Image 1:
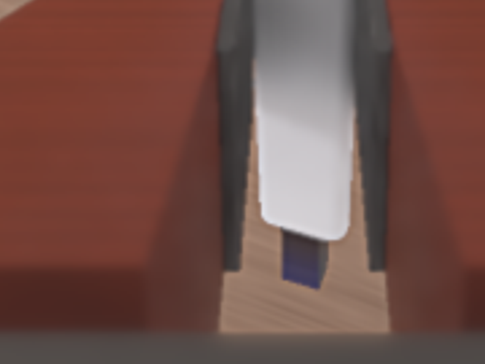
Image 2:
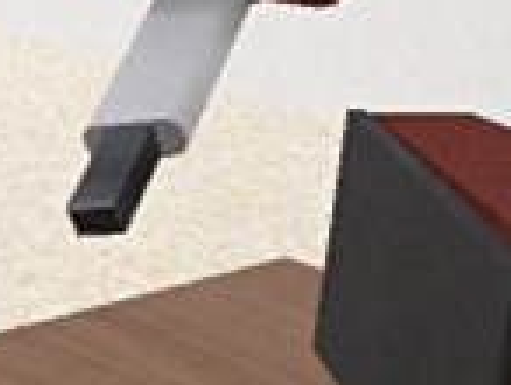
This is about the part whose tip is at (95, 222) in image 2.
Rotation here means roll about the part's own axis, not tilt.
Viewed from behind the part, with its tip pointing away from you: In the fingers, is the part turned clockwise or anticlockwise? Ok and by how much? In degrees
clockwise, 18.9°
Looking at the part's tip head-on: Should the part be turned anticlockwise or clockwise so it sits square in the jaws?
clockwise
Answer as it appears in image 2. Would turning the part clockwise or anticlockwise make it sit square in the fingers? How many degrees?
clockwise, 18.9°
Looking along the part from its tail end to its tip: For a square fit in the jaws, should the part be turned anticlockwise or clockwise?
anticlockwise
